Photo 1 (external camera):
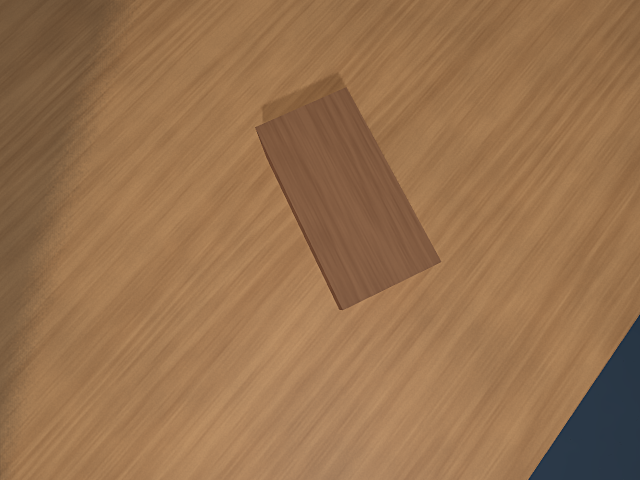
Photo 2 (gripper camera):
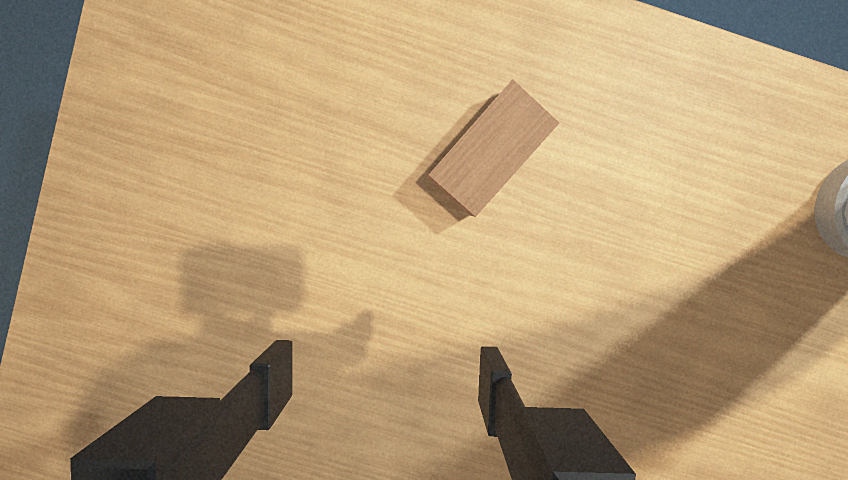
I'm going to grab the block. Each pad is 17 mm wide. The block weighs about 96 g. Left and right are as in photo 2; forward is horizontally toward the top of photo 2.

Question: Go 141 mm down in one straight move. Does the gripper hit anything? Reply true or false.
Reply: false
